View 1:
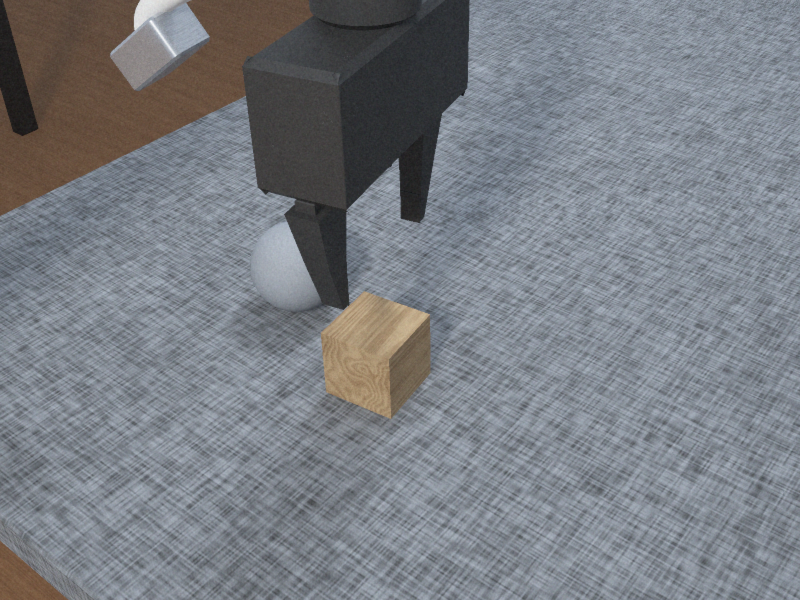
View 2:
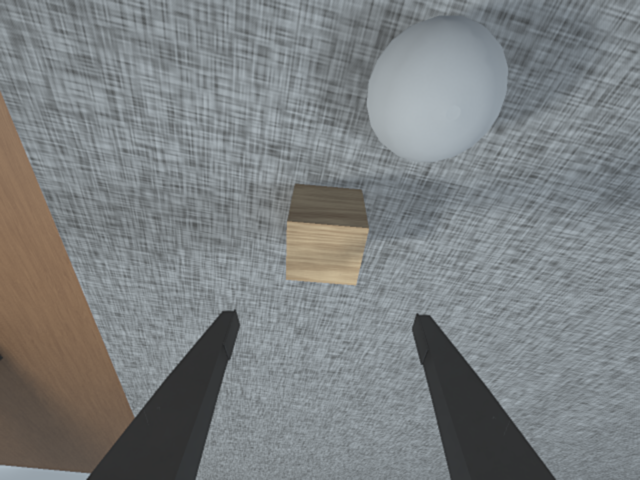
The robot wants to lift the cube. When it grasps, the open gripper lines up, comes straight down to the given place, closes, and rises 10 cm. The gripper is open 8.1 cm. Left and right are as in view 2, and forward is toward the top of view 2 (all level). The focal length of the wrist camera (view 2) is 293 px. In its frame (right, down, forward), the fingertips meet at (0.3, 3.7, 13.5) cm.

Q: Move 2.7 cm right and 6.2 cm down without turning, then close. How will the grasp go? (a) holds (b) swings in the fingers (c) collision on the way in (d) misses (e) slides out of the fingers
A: c

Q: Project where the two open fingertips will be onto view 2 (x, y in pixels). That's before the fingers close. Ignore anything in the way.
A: (306, 237) and (435, 239)
